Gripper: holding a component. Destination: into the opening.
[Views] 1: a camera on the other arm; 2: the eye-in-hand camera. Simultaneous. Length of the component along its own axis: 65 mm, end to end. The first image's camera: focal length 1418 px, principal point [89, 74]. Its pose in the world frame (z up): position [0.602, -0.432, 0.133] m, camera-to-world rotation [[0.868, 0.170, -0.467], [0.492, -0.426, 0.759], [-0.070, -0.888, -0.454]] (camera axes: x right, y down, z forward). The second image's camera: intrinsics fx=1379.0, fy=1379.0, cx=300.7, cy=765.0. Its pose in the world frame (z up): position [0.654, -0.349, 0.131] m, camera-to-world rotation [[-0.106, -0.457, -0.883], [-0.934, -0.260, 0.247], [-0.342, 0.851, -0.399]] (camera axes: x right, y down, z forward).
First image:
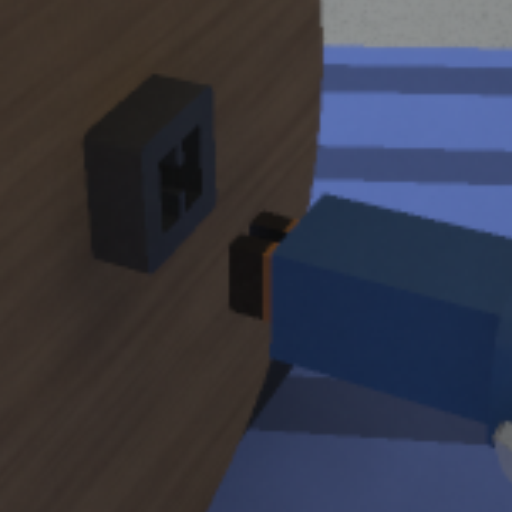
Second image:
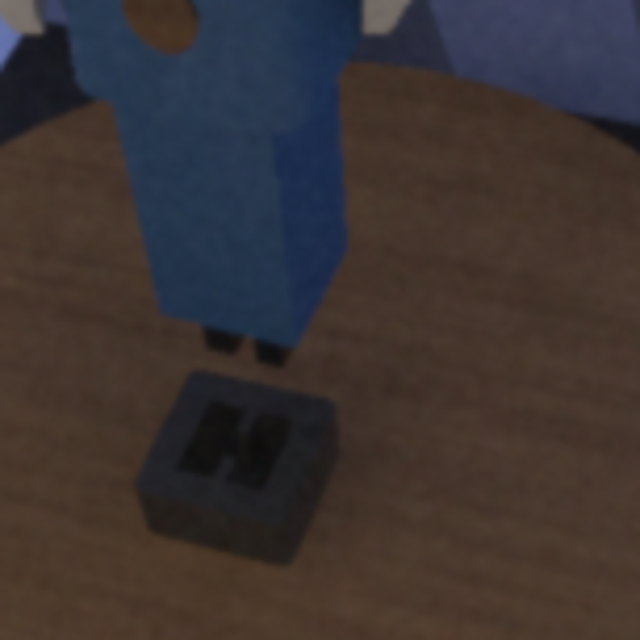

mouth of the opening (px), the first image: [181, 179]
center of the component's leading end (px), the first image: [244, 259]
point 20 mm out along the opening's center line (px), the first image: [326, 215]
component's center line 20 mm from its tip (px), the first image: [393, 300]
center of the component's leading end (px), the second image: [261, 330]
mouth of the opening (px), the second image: [236, 444]
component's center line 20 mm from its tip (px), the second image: [240, 186]
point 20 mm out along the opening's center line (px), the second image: [213, 318]
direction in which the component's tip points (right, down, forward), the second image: [0.08, 0.45, 0.89]
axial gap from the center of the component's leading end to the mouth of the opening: 9 mm
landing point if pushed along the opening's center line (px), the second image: [269, 385]
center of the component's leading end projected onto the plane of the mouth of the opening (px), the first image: [182, 242]
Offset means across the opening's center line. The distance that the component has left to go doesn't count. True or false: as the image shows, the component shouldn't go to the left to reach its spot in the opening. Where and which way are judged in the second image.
False
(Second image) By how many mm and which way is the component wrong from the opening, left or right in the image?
5 mm right
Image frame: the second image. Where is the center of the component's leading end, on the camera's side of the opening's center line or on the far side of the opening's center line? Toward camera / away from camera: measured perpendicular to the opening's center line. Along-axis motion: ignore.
far side
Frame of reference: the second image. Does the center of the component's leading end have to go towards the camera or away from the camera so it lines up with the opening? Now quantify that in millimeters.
8 mm towards
